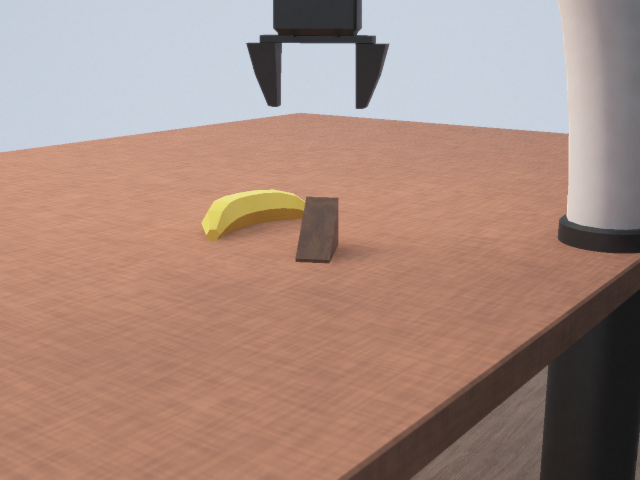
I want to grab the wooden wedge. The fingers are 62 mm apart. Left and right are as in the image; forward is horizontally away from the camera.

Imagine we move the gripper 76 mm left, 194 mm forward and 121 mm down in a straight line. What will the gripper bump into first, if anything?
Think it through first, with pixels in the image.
Path of the gripper's tip: (317, 107) to (244, 207)
Height above the table: 132 mm to 11 mm
After 221 mm, a finger hits the banana at (279, 200).
Answer: The banana
